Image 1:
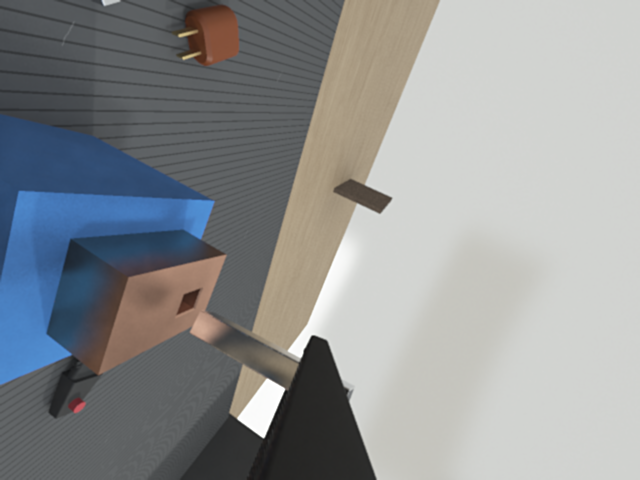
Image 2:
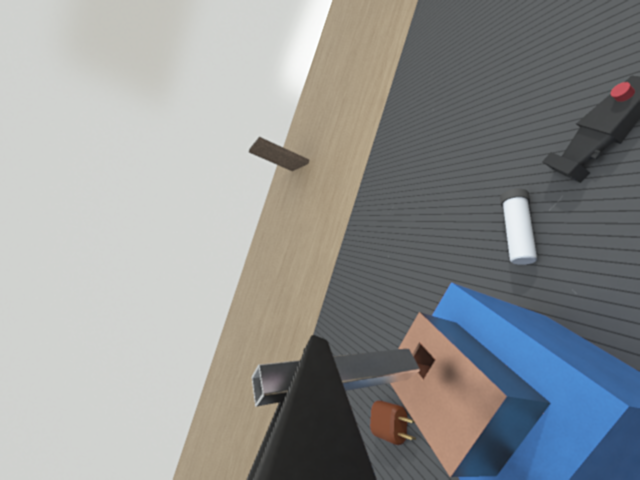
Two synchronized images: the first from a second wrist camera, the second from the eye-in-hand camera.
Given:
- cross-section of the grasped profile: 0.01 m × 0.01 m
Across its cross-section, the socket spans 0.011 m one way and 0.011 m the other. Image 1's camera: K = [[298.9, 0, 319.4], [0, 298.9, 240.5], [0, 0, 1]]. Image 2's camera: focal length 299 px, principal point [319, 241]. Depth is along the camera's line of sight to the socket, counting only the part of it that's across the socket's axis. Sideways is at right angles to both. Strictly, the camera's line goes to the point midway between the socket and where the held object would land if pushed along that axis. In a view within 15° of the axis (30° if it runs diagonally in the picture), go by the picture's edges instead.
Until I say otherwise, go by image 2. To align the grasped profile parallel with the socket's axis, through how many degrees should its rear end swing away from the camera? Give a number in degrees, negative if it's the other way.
1
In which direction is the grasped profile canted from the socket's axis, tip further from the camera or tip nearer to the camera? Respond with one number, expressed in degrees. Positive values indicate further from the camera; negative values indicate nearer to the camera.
1
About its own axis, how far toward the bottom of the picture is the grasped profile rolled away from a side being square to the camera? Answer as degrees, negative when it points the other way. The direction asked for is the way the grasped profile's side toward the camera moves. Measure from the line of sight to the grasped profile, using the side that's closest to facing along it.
-20
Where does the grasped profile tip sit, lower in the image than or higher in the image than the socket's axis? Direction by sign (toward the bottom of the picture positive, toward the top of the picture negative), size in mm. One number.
2.3
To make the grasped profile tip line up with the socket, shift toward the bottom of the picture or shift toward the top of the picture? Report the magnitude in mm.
2.3 mm up
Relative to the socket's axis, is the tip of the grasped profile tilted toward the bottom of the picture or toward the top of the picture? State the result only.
up
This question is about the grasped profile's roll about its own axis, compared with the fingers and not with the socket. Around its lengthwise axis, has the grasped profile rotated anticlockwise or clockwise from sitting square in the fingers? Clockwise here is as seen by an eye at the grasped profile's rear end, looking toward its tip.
clockwise
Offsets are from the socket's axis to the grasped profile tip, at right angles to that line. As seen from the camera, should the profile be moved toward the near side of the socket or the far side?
far
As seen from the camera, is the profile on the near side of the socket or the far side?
near
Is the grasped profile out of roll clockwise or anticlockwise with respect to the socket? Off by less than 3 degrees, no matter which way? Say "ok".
clockwise
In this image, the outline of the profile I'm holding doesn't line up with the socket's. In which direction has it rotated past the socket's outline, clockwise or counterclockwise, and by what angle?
Clockwise, 23°.
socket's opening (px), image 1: [189, 302]
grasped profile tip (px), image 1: [203, 322]
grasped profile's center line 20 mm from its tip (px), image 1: [239, 343]
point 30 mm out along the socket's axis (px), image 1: [244, 337]
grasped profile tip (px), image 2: [407, 364]
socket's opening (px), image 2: [420, 361]
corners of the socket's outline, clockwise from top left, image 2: [419, 343], [434, 359], [422, 379], [408, 362]
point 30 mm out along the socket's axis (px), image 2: [368, 351]
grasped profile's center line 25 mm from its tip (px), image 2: [360, 370]
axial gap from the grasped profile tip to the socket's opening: 12.6 mm
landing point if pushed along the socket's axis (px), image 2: [428, 367]
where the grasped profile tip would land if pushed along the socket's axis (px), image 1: [180, 307]
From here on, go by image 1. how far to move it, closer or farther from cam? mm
farther, 3.7 mm
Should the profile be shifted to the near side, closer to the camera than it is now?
No
